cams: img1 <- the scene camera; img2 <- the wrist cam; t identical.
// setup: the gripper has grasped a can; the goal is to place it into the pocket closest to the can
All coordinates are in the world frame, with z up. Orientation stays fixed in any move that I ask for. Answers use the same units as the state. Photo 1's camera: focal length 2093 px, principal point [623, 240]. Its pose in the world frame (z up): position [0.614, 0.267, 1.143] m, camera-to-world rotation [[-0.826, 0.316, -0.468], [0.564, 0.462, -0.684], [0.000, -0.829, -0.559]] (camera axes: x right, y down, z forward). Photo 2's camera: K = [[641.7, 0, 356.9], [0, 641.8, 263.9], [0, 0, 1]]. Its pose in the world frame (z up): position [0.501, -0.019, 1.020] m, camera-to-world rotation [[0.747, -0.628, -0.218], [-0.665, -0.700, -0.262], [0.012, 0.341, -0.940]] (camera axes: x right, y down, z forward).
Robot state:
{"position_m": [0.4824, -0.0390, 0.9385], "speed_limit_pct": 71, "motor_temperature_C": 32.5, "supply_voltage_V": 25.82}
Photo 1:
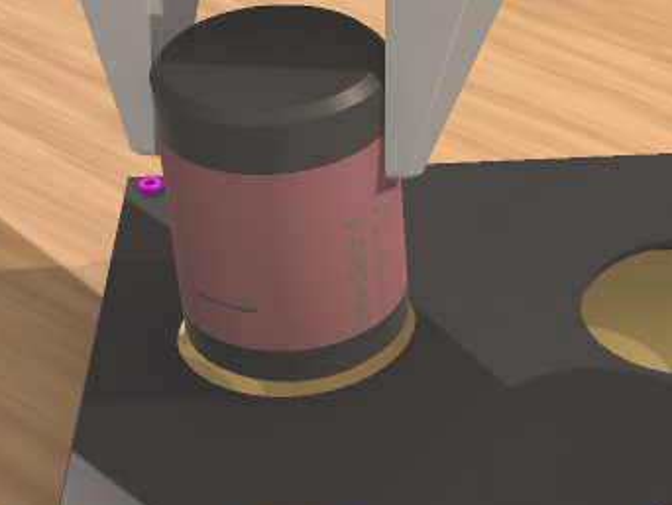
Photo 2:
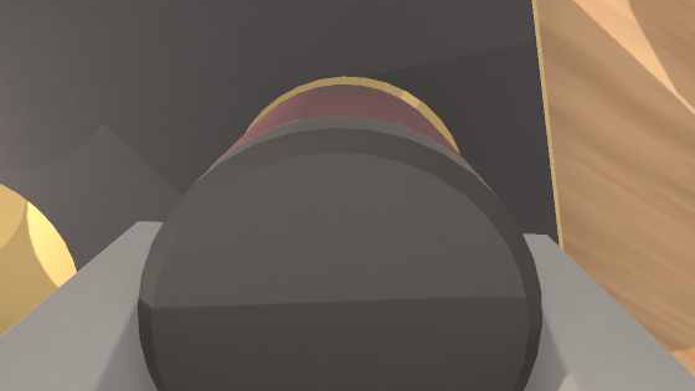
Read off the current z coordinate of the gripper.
0.9385 m
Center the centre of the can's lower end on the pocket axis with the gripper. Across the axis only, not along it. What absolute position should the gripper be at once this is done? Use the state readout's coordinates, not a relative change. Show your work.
Now at [0.4824, -0.0390, 0.9385]
Move by [0.0001, -0.0007, 0.0000]
x: 0.4824 + 0.0001 = 0.4825
y: -0.0390 - 0.0007 = -0.0397
z: 0.9385 + 0.0000 = 0.9385
So: [0.4825, -0.0397, 0.9385]
